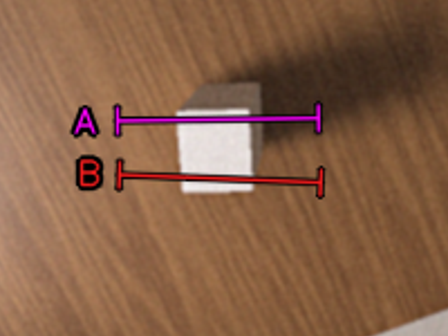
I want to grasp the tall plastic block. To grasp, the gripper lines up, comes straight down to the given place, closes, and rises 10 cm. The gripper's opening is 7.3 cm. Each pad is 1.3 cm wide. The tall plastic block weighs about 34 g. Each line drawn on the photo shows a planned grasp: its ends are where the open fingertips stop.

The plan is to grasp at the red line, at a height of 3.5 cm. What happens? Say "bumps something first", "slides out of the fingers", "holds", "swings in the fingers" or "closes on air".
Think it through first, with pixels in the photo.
Open fingertips: [119, 174] and [320, 182]
Way in: clear.
The fingers overlap it by 2.8 cm from their tips.
Width at the pads: 2.2 cm
Once gripped, the pads press on it head-on.
Weight: about 34 g
Center of mass: [224, 132], 1.2 cm horizontally from the middle of where it's gripped
The pads can hold that.
Answer: holds
